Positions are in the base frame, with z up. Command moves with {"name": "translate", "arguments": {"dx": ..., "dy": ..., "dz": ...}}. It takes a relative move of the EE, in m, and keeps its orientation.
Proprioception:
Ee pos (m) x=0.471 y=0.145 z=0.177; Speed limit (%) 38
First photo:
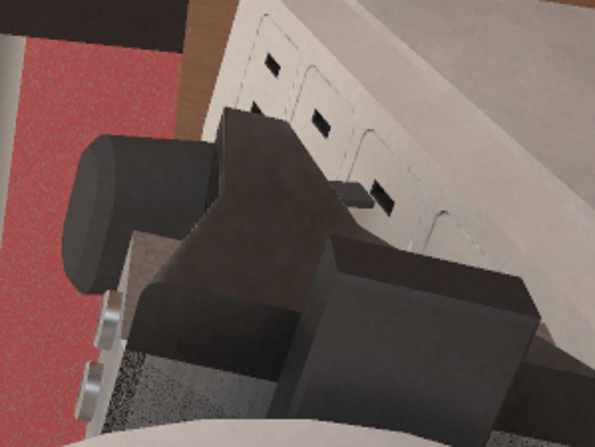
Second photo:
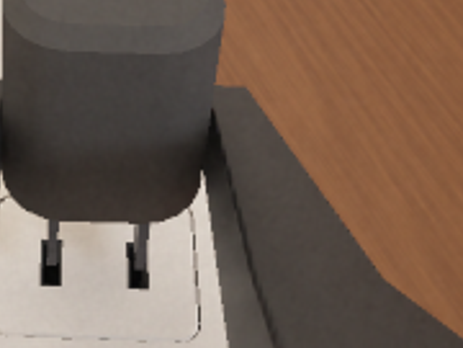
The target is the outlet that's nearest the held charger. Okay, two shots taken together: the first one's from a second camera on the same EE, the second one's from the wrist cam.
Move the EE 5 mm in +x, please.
{"name": "translate", "arguments": {"dx": 0.005, "dy": 0.000, "dz": 0.000}}
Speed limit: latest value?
38%
